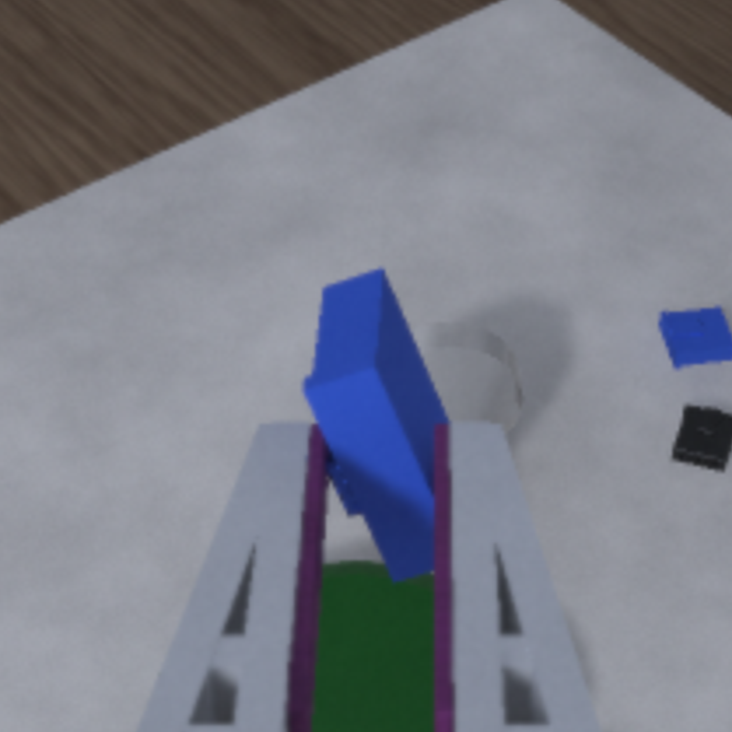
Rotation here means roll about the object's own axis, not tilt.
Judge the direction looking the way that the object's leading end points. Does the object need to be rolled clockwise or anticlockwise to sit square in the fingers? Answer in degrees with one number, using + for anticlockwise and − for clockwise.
-21
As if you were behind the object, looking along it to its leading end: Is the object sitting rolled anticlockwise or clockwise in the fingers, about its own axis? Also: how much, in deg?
Anticlockwise, 21°
